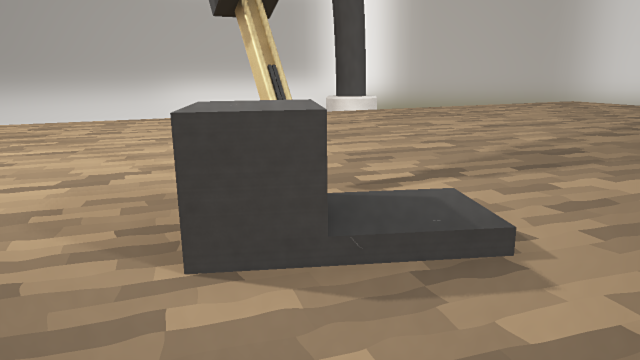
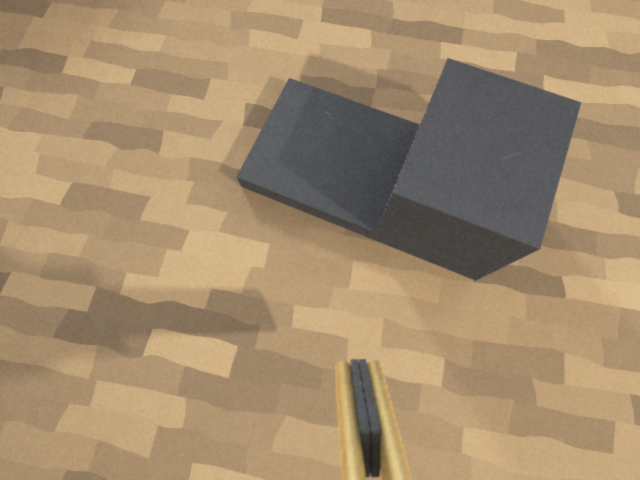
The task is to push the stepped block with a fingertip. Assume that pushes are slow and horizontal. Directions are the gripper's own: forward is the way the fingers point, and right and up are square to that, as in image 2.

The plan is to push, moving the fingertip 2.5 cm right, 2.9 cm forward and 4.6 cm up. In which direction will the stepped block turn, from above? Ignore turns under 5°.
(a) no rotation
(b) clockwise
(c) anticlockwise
a

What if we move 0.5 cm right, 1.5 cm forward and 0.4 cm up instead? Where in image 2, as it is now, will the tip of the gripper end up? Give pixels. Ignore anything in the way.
(369, 337)

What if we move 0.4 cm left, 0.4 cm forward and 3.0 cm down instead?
(345, 450)

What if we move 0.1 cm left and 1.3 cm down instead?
(355, 414)

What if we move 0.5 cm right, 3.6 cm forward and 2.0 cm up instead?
(361, 270)

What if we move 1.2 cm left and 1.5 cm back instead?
(316, 415)

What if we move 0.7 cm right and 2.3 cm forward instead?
(372, 337)
